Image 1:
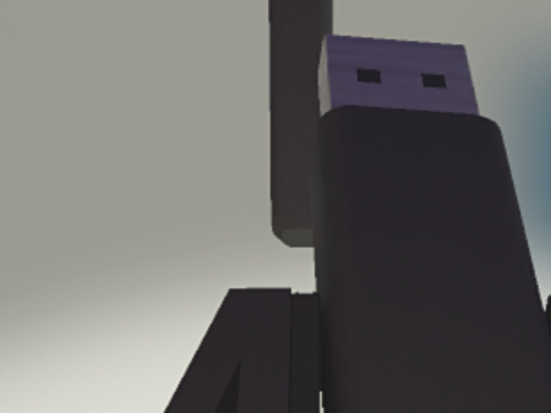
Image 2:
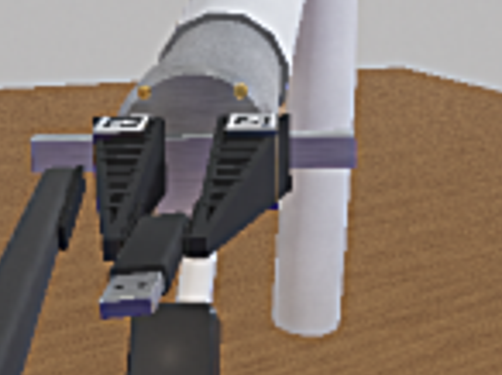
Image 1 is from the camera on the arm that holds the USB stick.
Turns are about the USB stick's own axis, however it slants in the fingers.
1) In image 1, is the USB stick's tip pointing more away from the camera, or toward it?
Away
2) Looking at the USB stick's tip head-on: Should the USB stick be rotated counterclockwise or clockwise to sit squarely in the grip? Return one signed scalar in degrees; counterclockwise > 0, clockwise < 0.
-7
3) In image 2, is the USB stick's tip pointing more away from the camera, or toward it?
Toward
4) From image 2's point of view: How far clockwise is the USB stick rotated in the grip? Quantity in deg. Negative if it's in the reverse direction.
-7
